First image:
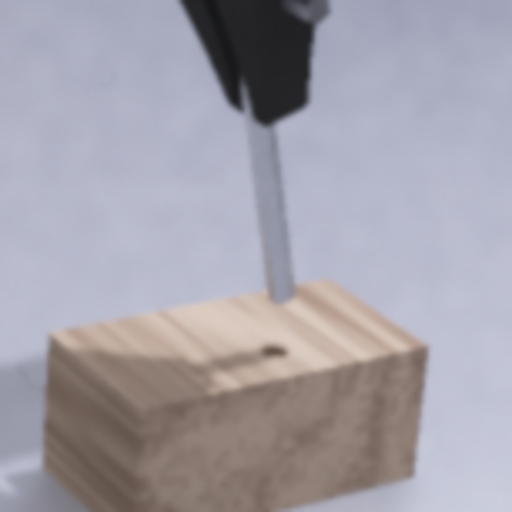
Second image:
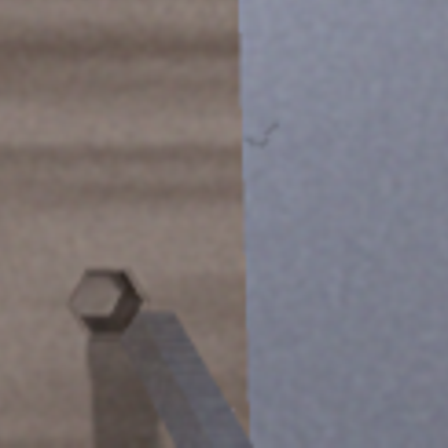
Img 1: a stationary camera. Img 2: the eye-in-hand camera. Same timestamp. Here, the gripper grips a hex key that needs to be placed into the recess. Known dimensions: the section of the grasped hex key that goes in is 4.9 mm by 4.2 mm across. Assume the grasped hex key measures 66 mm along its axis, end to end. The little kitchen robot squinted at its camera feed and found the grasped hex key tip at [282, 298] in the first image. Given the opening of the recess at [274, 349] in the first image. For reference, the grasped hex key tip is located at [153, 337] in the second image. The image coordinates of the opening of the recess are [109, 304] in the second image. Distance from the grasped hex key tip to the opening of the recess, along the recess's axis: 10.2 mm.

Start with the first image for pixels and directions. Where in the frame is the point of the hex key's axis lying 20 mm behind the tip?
[269, 199]

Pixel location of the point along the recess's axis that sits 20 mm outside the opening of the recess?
[283, 245]

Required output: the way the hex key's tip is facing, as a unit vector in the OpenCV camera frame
[0.07, 0.85, 0.52]

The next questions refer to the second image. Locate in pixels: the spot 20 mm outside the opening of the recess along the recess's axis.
[180, 380]

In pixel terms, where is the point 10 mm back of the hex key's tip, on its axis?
[195, 412]

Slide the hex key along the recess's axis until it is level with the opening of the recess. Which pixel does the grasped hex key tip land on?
[118, 301]

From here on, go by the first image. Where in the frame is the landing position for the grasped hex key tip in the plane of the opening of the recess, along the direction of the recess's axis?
[277, 351]

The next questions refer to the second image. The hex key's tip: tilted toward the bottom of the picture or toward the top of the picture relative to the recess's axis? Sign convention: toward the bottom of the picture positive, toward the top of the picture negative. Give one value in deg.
-14

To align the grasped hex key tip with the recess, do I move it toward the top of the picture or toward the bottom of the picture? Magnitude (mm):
0 mm

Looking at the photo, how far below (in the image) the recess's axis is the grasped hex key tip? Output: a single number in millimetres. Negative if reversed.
0

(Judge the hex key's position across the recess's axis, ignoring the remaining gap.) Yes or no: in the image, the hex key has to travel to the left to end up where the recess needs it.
Yes

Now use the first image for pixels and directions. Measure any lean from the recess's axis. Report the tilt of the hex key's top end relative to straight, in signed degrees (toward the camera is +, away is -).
+9°

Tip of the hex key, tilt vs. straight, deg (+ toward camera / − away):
-9°

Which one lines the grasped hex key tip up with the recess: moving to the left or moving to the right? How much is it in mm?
1 mm left

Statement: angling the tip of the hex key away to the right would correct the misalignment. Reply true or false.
false

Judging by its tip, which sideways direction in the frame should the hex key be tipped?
Left
